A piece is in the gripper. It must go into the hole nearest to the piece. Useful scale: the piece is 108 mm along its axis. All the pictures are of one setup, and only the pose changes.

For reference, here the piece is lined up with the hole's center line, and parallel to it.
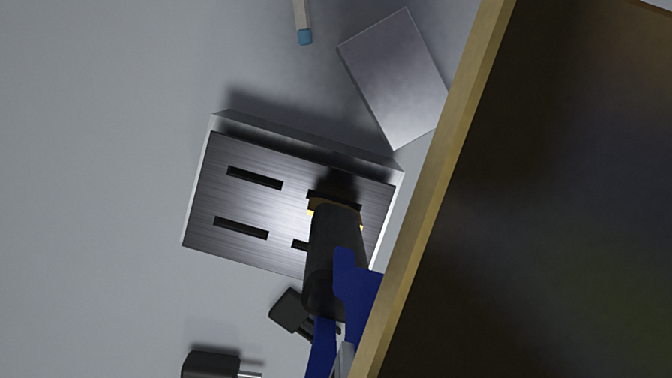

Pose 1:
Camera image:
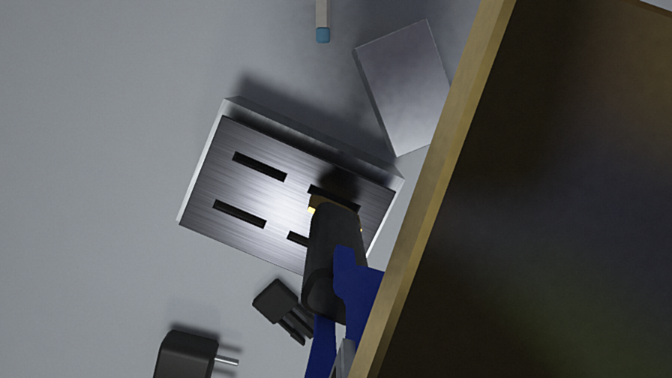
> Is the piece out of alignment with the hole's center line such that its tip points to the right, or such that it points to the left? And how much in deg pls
0°
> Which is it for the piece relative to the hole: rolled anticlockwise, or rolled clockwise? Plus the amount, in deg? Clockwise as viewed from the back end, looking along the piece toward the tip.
0°
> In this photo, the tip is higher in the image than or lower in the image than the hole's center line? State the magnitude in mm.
Lower, 0.1 mm
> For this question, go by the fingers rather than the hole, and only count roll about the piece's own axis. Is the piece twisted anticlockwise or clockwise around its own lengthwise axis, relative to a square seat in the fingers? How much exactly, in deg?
Clockwise, 7°
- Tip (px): [334, 202]

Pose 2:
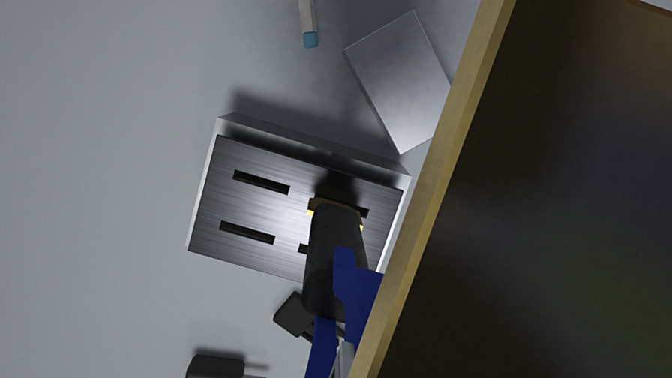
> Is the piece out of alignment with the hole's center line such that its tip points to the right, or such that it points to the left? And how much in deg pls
0°
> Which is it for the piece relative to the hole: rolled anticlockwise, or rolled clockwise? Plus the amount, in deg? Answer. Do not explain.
0°
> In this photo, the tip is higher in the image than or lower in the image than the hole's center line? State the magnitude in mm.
Higher, 1.8 mm
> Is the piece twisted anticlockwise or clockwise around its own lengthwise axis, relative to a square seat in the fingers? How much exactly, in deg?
0°
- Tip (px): [334, 202]

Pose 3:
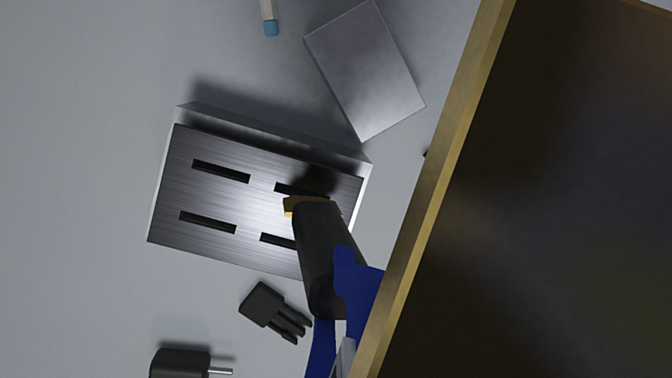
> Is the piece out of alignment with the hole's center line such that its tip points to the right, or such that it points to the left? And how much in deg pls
Left, 5°
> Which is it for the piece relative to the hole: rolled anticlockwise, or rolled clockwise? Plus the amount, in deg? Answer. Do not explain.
Anticlockwise, 11°
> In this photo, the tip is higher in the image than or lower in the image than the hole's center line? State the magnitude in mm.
Lower, 0.9 mm
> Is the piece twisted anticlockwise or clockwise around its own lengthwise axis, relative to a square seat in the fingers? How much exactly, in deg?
Anticlockwise, 11°
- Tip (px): [307, 197]

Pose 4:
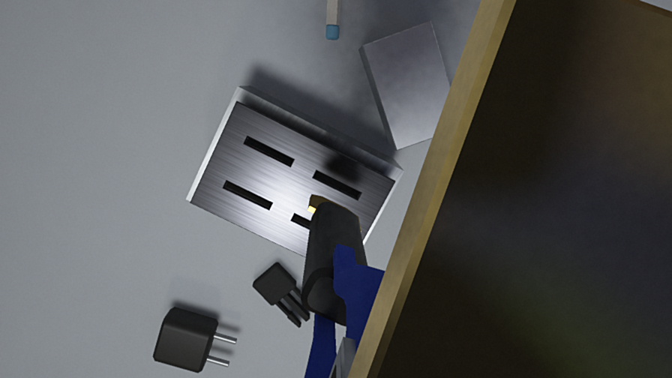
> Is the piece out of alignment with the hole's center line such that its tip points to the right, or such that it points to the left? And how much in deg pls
0°
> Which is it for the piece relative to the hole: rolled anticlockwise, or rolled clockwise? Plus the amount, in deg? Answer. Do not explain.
0°
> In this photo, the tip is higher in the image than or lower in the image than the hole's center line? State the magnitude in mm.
Lower, 3.8 mm
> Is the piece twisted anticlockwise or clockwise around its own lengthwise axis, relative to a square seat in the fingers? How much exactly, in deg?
Clockwise, 10°
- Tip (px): [334, 203]

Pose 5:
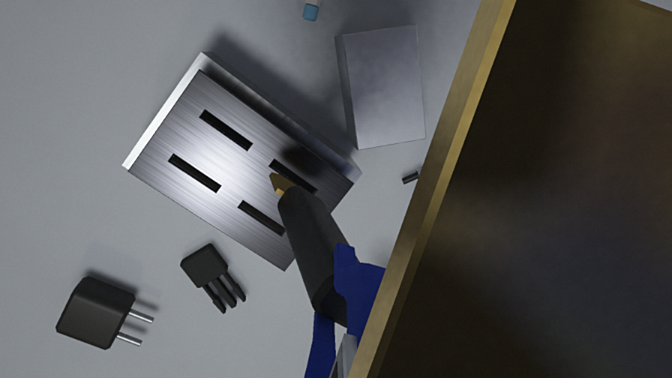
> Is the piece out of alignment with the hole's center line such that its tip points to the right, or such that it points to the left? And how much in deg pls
Left, 7°
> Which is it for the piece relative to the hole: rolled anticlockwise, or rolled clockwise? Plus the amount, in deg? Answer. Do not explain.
Anticlockwise, 1°
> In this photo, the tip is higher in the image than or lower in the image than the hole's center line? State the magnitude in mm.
Higher, 1.8 mm
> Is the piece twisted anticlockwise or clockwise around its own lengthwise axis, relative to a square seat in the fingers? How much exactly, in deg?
Clockwise, 19°
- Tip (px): [289, 182]

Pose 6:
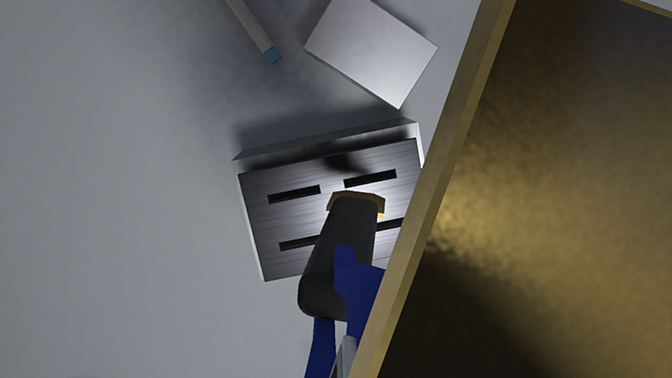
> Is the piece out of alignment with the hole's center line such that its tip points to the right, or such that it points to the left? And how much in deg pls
Right, 9°
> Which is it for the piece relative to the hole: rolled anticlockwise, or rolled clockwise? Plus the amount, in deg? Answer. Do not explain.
Clockwise, 17°
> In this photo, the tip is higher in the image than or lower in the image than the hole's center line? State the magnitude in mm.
Lower, 3.4 mm
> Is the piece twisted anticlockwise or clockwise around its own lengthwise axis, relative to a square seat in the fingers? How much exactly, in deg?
Anticlockwise, 11°
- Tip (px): [360, 192]
